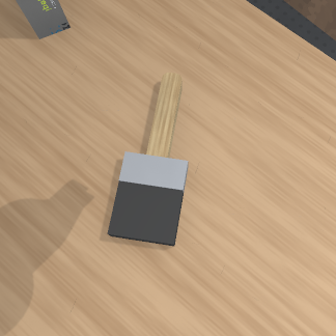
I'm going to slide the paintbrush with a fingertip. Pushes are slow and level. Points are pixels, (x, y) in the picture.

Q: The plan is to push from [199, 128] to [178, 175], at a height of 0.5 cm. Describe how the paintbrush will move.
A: It slides, and turns clockwise by about 15° (seen from above).

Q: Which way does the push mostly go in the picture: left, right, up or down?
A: down
